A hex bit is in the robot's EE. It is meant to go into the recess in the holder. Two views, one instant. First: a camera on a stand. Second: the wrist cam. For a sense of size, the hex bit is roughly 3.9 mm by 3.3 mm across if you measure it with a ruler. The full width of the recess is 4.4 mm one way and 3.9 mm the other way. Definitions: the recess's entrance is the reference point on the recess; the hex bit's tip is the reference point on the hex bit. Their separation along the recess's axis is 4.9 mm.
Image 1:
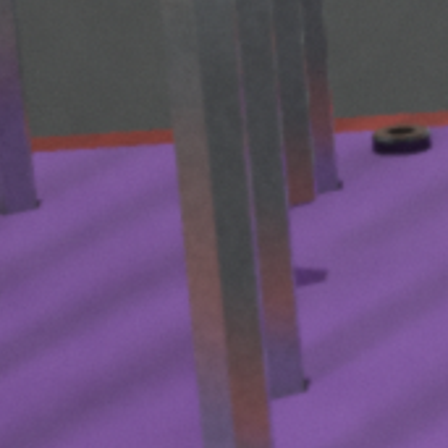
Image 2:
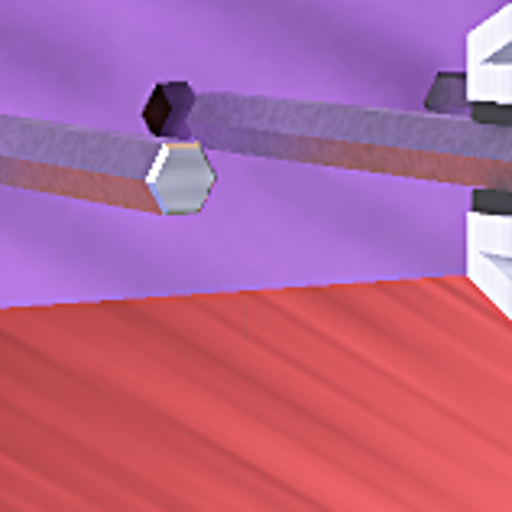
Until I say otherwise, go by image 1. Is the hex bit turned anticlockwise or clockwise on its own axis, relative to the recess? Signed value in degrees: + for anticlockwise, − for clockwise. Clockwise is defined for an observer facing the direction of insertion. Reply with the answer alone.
0
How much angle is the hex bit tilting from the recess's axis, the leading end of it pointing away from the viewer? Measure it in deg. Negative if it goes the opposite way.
0
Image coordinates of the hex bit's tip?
(289, 201)
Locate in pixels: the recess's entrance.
(295, 277)
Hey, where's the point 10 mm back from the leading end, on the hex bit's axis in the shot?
(275, 41)
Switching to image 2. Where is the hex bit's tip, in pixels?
(211, 119)
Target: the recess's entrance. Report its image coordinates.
(173, 113)
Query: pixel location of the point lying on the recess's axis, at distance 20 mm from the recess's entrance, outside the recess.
(346, 135)
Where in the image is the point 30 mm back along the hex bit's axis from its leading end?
(499, 154)
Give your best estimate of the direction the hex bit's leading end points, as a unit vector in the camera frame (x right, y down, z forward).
[-0.46, 0.00, 0.89]
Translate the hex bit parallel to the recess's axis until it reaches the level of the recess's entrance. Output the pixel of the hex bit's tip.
(172, 114)
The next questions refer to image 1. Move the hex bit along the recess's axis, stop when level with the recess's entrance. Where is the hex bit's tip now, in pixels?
(296, 277)
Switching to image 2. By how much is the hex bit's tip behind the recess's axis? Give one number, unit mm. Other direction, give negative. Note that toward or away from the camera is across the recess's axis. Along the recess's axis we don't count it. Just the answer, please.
0.0
